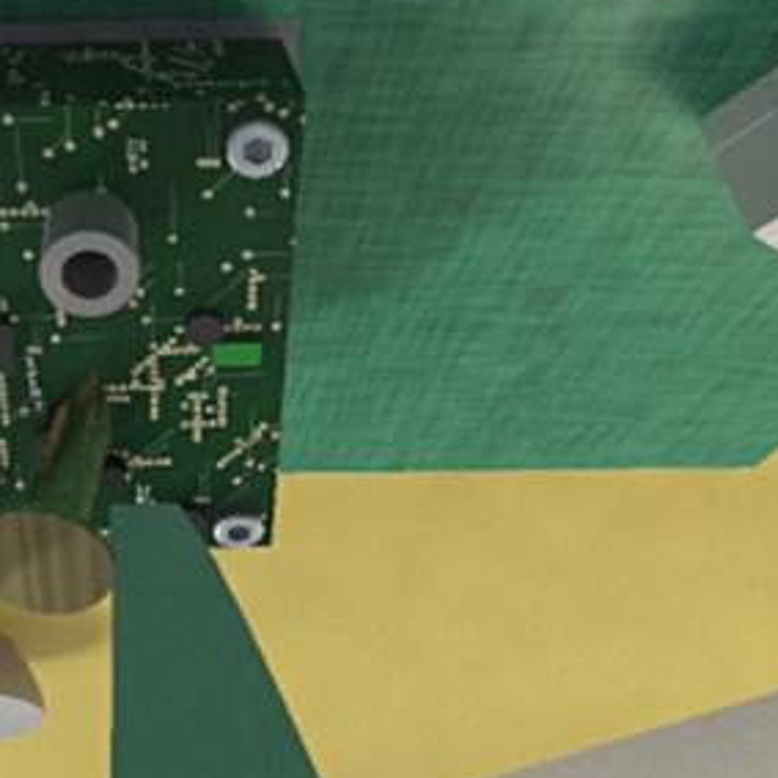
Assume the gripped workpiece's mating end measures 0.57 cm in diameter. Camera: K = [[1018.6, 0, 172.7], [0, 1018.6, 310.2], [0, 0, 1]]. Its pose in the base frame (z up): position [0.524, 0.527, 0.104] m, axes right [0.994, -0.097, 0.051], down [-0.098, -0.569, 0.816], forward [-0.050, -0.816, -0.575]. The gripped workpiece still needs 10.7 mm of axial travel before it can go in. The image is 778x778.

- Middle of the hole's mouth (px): (89, 275)
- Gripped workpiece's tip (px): (98, 370)
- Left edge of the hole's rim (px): (60, 274)
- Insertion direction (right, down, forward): [-0.05, -0.55, 0.83]
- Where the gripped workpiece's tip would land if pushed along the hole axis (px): (99, 314)
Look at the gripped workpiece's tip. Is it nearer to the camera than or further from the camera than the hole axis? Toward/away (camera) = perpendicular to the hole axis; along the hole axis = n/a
Further
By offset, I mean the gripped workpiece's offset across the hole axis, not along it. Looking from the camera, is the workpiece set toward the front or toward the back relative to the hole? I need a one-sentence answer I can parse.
It is set toward the back.
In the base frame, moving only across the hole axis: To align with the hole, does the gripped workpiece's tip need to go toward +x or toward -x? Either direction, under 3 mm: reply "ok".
ok
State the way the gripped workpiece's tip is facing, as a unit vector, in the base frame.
[0.13, -0.36, -0.92]
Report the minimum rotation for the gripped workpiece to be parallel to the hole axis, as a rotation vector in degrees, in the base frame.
[0, 9, -4]
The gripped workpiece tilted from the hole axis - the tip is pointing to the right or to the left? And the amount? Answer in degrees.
Right, 10.0 degrees
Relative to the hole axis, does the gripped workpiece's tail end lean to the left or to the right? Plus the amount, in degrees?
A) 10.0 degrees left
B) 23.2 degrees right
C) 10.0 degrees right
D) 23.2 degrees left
A
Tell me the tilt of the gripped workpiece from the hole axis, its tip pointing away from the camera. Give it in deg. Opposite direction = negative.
-1.4
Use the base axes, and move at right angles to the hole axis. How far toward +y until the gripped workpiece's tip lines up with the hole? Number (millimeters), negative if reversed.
5.0
